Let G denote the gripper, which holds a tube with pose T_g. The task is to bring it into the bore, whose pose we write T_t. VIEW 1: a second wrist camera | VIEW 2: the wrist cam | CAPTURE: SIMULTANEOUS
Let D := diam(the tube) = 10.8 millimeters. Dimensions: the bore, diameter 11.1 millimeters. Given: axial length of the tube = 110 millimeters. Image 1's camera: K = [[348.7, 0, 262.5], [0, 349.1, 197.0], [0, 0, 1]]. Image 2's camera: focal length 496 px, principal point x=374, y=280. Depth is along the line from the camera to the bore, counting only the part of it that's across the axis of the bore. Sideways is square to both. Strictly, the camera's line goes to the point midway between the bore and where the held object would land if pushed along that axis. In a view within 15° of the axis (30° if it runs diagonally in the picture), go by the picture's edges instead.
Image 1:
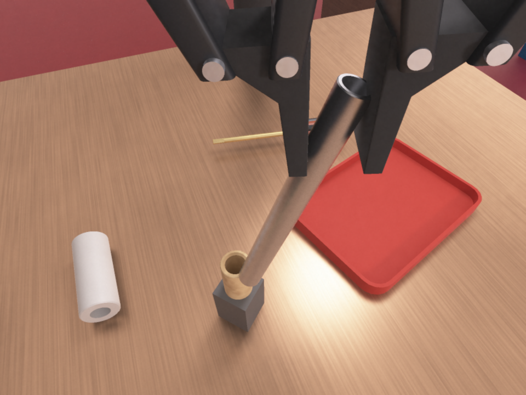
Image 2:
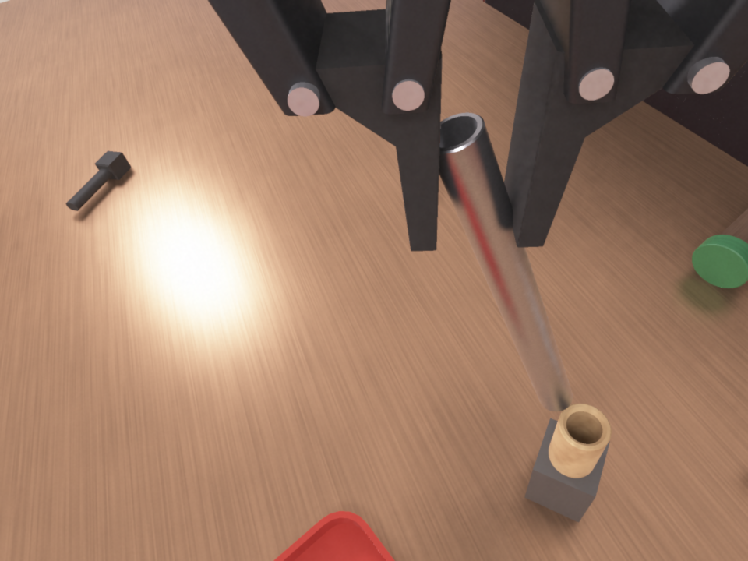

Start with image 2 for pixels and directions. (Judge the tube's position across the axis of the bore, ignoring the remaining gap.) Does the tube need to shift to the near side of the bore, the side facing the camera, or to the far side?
near
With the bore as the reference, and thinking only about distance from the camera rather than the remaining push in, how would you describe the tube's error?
Further from the camera than the target
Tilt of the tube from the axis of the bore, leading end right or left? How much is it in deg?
right, 14.5°
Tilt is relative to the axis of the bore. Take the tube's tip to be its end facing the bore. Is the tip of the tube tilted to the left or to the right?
The tip is tilted to the right.
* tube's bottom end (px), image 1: x=249, y=276
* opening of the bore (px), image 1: x=235, y=263
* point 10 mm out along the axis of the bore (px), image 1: x=233, y=253
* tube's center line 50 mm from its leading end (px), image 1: x=282, y=218
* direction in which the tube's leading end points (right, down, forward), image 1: [-0.28, 0.61, 0.74]
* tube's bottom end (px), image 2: x=555, y=396
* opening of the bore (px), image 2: x=584, y=425
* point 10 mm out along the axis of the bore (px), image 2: x=590, y=412
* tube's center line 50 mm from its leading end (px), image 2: x=524, y=314
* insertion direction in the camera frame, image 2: [0.14, 0.63, 0.76]
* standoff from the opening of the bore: 0.37 cm
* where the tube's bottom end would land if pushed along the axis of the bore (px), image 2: x=554, y=401
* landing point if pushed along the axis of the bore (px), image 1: x=249, y=279
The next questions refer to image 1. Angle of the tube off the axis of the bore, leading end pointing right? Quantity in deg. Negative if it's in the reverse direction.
-16.4
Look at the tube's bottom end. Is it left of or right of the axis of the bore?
right
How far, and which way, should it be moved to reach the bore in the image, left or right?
6.3 mm left
